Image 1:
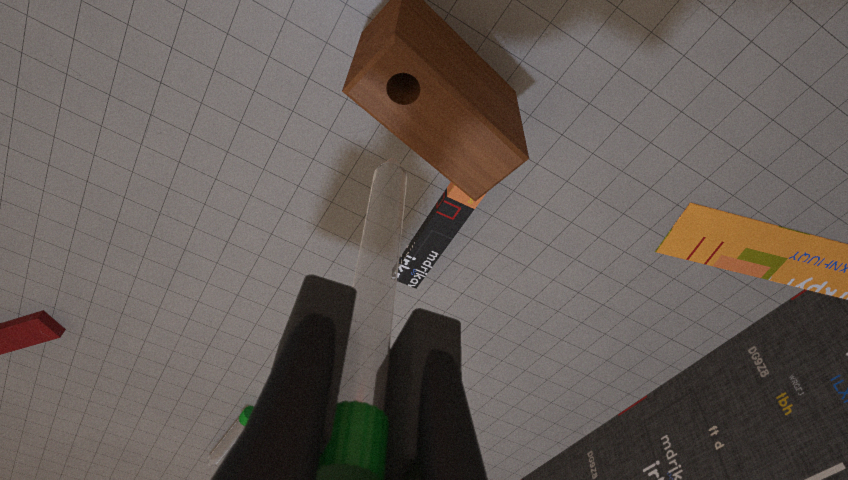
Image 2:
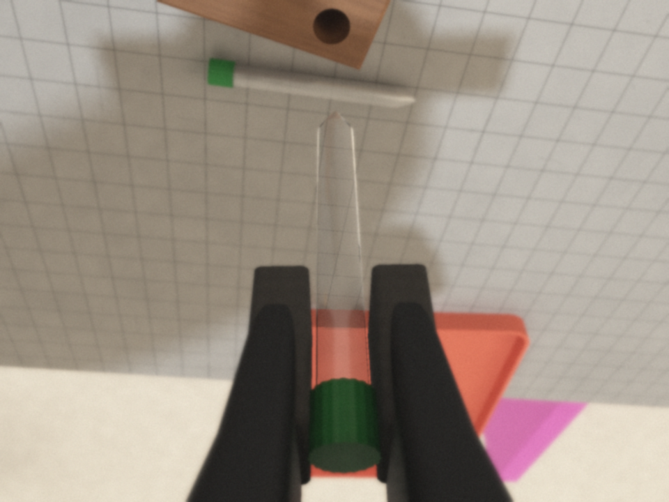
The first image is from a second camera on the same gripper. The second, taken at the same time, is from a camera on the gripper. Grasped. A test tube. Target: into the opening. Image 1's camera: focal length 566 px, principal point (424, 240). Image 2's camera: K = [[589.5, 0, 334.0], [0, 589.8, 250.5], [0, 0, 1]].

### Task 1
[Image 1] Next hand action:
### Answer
It's lined up and straight, so push it straight in.
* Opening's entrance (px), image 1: (403, 89)
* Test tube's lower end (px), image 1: (392, 161)
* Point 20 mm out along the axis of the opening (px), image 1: (398, 119)
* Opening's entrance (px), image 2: (331, 26)
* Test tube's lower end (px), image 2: (334, 115)
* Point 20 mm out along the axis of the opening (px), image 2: (332, 61)
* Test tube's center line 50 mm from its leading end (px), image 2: (339, 272)
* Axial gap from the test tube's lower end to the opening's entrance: 43.9 mm
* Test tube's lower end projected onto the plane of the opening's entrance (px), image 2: (332, 29)
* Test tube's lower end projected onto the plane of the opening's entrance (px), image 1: (403, 87)
